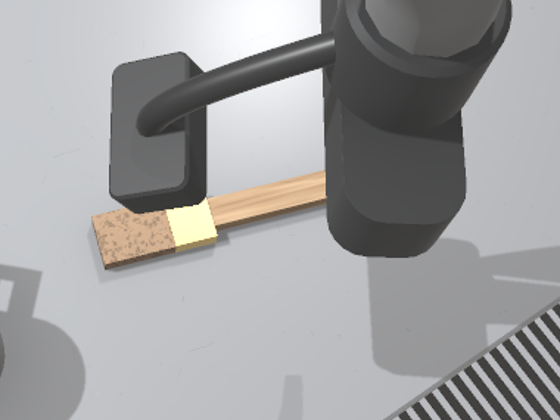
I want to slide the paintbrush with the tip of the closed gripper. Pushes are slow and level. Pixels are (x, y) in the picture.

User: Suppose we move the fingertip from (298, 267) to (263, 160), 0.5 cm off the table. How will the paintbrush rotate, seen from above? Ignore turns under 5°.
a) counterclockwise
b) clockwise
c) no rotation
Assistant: a

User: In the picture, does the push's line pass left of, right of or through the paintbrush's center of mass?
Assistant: Right of it

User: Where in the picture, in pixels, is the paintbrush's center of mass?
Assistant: (204, 216)

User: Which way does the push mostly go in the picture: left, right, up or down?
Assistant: up
